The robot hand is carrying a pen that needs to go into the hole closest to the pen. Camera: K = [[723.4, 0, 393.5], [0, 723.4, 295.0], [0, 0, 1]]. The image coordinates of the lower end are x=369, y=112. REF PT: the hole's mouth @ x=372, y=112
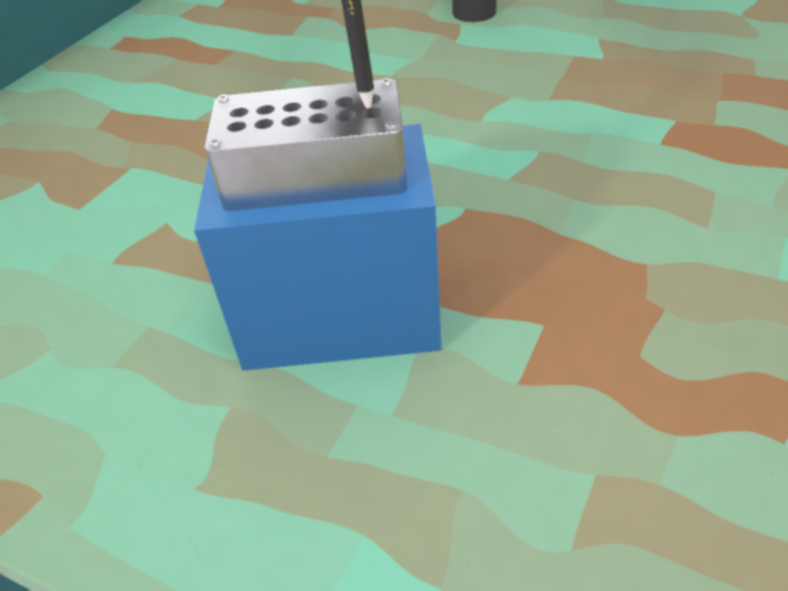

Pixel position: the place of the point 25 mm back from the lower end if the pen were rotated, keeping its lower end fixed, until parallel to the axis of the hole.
x=364, y=68
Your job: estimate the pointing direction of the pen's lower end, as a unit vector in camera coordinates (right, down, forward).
[0.12, 0.68, 0.72]
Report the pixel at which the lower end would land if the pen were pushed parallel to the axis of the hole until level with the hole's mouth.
x=369, y=112
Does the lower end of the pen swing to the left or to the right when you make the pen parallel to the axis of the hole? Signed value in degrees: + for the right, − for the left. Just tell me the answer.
-3
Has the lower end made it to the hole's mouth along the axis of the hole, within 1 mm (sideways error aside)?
Yes
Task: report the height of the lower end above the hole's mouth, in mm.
0
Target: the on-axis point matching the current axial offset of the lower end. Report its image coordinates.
x=372, y=112
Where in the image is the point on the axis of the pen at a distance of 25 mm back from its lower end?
x=362, y=69
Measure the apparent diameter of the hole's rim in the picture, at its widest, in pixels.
20
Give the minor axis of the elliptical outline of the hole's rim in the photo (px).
11
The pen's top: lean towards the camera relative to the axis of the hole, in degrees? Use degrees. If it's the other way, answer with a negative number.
2
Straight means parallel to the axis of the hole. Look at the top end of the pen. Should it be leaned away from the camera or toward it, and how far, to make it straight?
Away from the camera, 2 degrees
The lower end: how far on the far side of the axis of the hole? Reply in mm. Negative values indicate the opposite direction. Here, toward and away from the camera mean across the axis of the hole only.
1
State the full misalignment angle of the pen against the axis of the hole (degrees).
3
